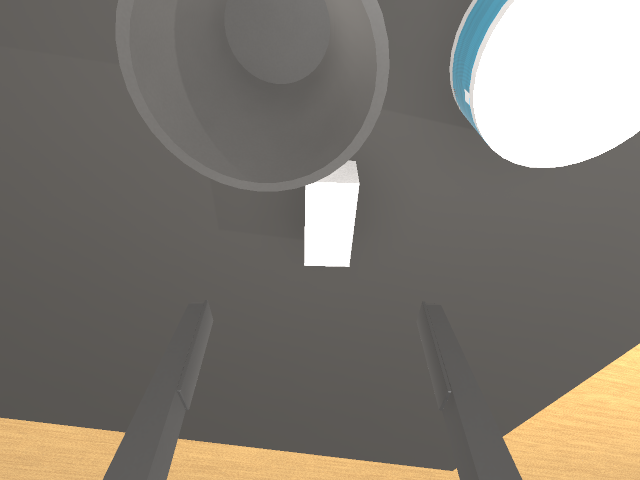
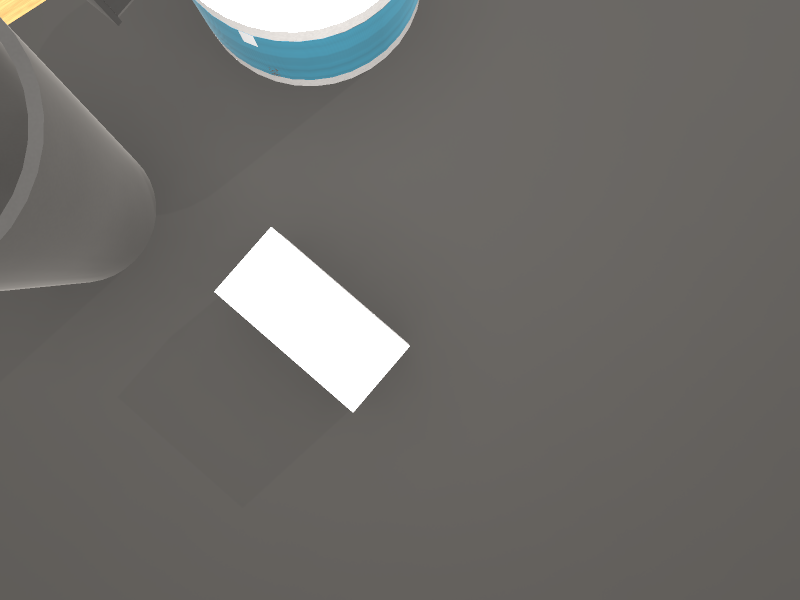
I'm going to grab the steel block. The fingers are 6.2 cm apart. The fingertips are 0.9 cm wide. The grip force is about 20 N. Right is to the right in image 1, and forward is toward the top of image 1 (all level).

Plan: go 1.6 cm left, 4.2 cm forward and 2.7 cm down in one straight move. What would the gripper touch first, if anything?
Nothing
